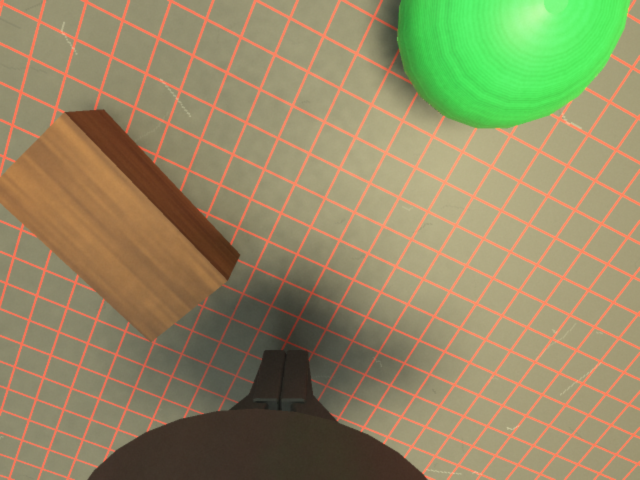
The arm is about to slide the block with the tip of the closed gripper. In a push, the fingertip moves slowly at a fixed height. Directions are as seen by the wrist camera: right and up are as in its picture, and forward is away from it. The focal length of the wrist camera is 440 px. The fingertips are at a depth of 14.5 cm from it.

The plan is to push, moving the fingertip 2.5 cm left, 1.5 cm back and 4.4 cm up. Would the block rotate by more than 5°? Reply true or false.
true

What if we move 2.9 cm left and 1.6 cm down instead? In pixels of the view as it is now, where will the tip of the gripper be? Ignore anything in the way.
(198, 423)
